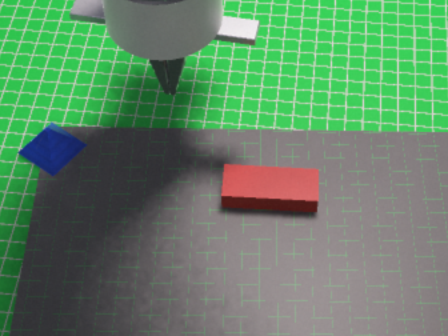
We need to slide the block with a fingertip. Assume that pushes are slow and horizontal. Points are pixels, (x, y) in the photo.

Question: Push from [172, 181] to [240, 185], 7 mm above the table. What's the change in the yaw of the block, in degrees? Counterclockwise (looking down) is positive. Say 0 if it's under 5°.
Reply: 0
